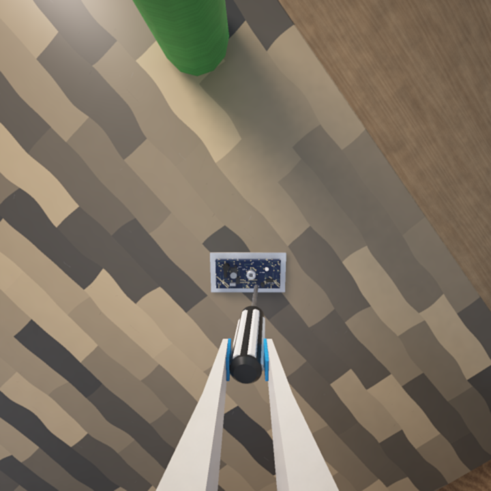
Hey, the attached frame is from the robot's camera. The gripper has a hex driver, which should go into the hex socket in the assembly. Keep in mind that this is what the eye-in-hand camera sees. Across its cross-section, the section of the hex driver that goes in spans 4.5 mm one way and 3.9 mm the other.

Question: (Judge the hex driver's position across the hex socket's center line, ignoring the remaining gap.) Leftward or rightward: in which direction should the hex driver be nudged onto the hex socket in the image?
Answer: Leftward
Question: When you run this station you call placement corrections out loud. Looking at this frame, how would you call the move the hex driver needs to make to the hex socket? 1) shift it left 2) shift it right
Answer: 1
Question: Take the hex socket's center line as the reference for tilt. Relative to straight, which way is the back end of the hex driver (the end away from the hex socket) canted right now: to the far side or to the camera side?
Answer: Far side
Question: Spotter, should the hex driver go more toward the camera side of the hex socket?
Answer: Yes
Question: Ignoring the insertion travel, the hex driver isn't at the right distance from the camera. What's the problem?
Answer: It's too far from the camera.
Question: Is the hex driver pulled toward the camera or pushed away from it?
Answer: pushed
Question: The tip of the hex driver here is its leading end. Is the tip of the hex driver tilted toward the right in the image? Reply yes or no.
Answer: yes
